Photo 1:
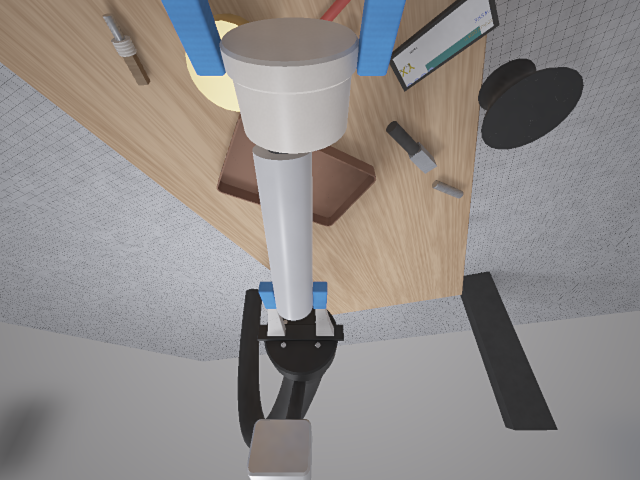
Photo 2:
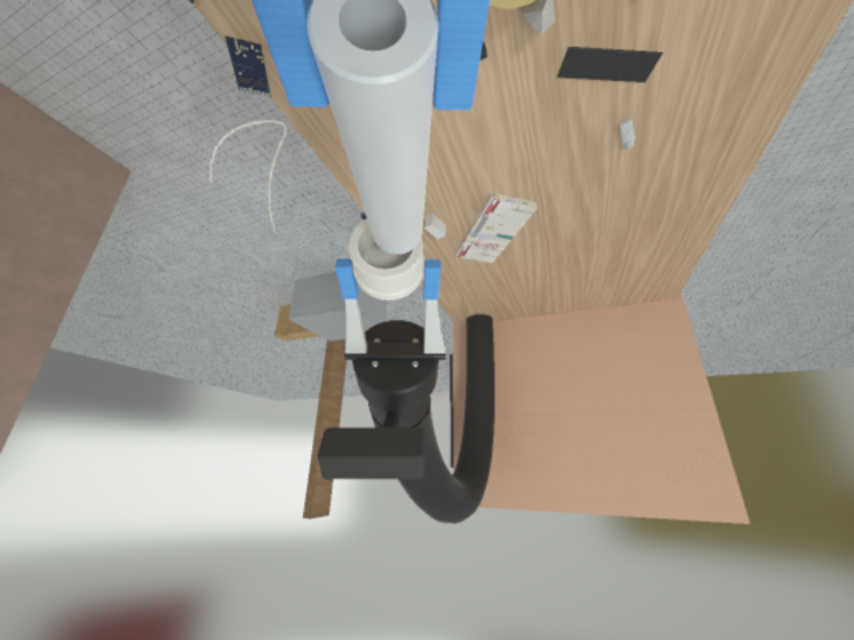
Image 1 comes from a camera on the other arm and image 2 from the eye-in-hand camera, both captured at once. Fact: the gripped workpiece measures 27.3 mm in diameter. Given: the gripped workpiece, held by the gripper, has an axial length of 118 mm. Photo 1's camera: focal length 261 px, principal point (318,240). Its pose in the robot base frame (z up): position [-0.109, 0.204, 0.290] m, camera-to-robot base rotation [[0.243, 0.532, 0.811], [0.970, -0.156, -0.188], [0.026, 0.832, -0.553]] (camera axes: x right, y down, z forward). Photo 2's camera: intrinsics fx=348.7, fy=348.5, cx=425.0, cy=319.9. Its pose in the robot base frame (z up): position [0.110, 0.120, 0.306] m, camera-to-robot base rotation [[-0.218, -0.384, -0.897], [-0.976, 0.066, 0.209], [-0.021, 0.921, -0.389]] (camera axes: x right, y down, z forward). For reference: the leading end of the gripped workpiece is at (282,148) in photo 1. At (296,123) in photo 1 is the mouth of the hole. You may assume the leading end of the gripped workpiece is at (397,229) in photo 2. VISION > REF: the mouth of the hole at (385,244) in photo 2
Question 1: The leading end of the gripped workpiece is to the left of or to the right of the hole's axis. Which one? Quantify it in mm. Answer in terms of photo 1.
Left, 7.0 mm
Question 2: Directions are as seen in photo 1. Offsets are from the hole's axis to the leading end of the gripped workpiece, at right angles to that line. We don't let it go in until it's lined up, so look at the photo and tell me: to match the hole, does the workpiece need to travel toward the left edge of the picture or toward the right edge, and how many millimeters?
Toward the right edge, 7.0 mm
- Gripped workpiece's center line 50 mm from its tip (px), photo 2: (391,184)
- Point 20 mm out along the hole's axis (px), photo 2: (382,223)
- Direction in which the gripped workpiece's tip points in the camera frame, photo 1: [0.01, -0.77, -0.64]
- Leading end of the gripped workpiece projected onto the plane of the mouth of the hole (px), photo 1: (279,122)
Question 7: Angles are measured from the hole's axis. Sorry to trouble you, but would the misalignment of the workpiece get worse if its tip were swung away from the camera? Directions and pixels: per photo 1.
Yes
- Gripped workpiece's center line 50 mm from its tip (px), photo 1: (289,233)
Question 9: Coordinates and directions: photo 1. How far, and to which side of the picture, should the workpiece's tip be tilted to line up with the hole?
2° to the left
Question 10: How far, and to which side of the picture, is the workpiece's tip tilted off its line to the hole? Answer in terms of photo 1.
2° to the right
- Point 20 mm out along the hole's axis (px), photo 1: (299,163)
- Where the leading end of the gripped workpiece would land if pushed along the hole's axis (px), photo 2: (398,242)
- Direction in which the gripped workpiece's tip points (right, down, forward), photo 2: [-0.04, 0.11, 0.99]
